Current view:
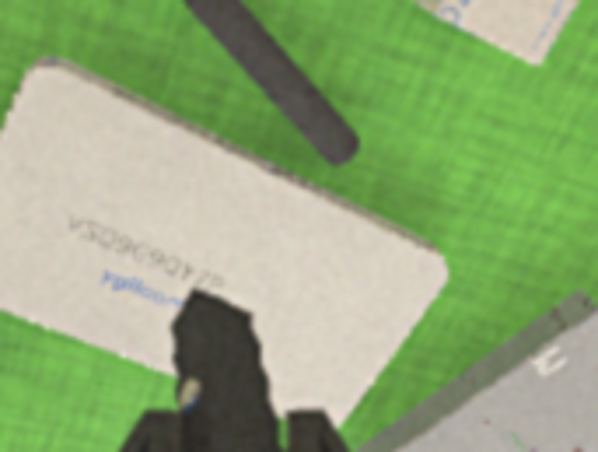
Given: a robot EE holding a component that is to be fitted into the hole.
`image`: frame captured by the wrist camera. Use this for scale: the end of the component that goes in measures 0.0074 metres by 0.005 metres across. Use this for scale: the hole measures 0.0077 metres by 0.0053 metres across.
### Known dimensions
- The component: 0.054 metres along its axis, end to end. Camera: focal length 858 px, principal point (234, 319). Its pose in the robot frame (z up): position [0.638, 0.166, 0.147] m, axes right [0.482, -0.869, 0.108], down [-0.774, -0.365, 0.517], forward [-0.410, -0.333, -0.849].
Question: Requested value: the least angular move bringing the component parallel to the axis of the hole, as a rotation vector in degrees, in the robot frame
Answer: [0, 0, 0]
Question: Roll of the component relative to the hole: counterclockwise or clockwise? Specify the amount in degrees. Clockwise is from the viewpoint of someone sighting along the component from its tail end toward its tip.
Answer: Hard to tell from this view: probably between 6° clockwise and 22° counterclockwise. A closer look or another angle would help.
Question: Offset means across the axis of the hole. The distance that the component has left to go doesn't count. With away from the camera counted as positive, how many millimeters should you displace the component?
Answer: 12.4 mm
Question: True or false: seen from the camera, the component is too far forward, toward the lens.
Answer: True
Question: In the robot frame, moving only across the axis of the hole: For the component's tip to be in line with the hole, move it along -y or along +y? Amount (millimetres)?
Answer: 7.3 mm -y
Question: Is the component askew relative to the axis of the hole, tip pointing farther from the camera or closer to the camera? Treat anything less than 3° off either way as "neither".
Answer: neither
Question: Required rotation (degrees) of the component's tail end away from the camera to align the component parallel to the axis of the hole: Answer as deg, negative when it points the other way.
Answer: 0
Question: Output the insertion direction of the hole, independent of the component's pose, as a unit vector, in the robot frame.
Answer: [0.00, 0.00, -1.00]
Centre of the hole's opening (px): (208, 303)
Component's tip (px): (209, 305)
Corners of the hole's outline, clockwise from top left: (198, 287), (229, 300), (218, 319), (187, 306)
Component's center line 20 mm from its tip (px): (218, 364)
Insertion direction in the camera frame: [-0.11, -0.52, 0.85]
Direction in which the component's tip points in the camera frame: [-0.11, -0.52, 0.85]
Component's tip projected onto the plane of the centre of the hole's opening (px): (200, 252)
